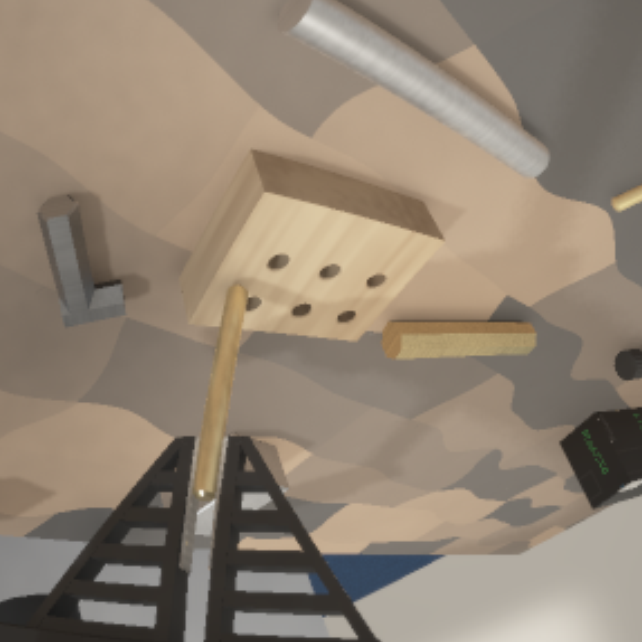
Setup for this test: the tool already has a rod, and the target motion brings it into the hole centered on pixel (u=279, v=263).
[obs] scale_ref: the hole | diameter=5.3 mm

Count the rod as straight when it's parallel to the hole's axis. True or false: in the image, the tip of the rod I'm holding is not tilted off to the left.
True
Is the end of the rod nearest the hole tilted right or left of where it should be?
right
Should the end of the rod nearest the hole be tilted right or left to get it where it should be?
left
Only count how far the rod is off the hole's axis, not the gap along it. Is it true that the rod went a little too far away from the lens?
Yes
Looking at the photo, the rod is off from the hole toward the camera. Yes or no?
No
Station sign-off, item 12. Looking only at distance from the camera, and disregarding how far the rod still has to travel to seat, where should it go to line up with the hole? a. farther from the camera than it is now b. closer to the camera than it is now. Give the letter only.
b
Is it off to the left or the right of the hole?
left
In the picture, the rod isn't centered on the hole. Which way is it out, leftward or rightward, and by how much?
Leftward, 11 mm
